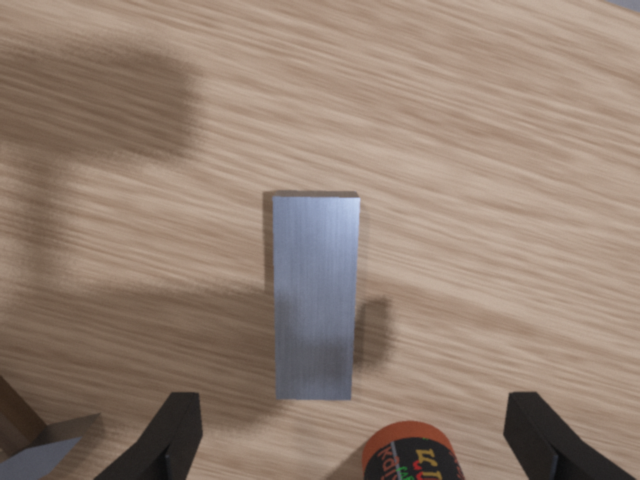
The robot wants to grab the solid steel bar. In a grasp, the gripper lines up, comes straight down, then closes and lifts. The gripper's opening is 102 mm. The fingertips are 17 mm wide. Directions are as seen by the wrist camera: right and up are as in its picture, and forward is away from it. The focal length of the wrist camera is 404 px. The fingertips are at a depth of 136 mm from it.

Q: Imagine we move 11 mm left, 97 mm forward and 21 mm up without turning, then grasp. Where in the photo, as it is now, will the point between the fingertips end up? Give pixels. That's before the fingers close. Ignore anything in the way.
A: (319, 304)

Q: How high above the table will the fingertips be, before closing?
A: 14 mm

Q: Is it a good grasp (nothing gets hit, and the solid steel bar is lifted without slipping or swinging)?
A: Yes.
